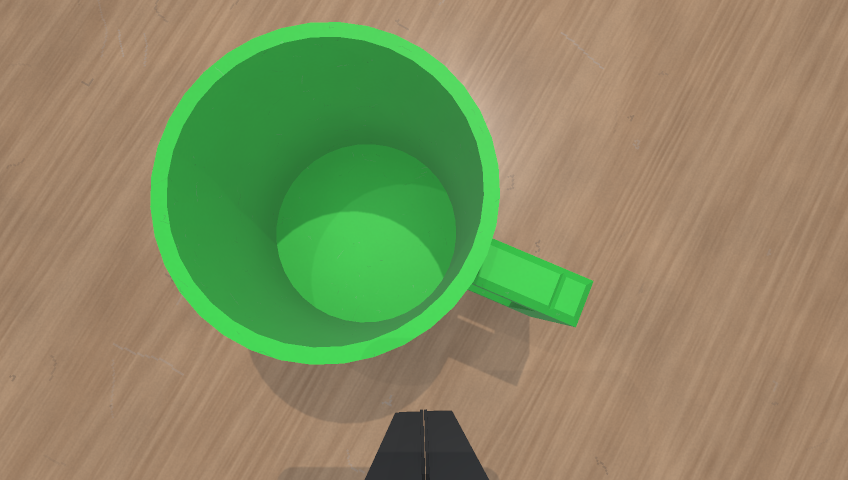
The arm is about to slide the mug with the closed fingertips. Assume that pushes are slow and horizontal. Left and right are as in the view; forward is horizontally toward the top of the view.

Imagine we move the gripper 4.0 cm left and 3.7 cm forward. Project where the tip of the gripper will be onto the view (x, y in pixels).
(294, 293)

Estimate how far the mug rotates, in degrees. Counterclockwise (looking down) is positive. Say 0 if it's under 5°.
-26
